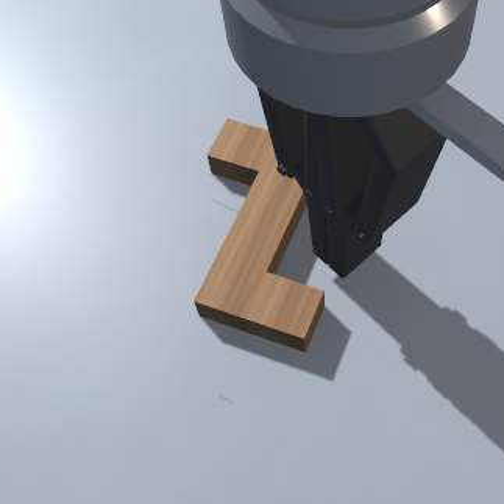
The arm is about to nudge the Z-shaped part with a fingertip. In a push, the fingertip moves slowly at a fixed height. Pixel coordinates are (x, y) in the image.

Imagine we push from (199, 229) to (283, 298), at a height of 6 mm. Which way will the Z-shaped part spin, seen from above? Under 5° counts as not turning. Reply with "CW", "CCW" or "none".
CCW
